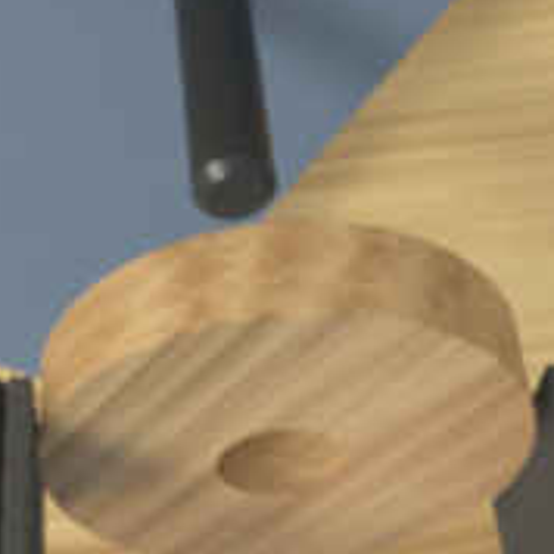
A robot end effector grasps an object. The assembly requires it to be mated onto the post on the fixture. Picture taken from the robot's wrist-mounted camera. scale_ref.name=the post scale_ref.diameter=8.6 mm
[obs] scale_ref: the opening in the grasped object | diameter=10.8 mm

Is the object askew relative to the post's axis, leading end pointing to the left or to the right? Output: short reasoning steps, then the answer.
Leading end at [273, 378]
10 mm back along its center line: [282, 478]
If it were straight, that would be at [286, 474]
The difference has a component of 4.3 px to the left
At about 12.35 px/mm, that's 4.3 / 12.35 = 0.3 mm
Its tail end leans asin(0.3 / 10) = 2° that way, so its leading end points to the right
Final answer: Right

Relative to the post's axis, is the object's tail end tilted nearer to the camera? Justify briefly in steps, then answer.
If it were straight, the object would be seen about 53° from end-on
It's seen about 56° from end-on
Its tail end leans 56 - 53 = 3° further from the camera, so its leading end points nearer to the camera
Final answer: No

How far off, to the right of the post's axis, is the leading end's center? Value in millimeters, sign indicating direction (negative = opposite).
1.5

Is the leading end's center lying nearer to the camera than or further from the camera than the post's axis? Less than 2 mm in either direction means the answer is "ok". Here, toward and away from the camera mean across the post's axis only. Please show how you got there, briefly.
Leading end at [273, 378], post at [235, 198]
Gap along the axis ≈ 24.9 mm
Pushed straight on, it lands at [247, 175]
Its miss has a component of 20.9 px nearer to the camera
Scale that way ≈ 7.56 px/mm
Offset = 20.9 / 7.56 = 2.8 mm
Final answer: Nearer

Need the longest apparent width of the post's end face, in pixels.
62

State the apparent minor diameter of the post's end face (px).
45

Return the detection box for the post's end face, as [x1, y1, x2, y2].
[204, 174, 266, 220]

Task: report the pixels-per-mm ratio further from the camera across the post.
7.4

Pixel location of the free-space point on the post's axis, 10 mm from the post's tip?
[244, 273]

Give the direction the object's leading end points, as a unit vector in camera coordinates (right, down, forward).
[0.00, -0.88, 0.48]

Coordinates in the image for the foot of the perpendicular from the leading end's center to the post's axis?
[259, 399]

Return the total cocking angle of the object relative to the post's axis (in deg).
4
